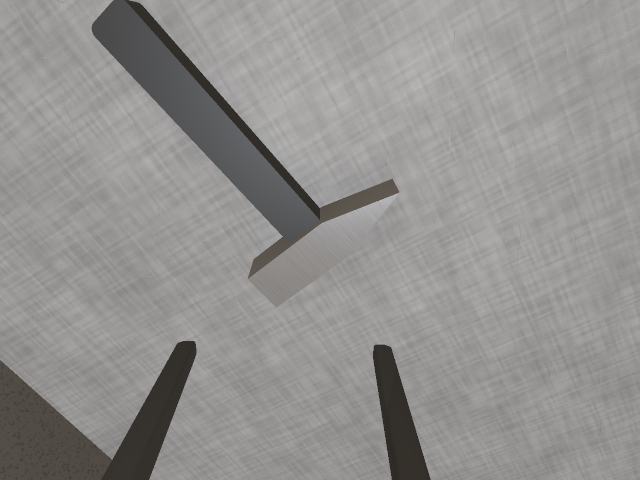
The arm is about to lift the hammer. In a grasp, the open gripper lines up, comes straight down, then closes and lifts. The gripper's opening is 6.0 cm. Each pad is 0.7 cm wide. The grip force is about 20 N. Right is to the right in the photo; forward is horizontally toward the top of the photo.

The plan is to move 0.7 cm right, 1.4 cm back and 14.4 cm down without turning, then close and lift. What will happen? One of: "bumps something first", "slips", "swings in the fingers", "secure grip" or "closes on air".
bumps something first
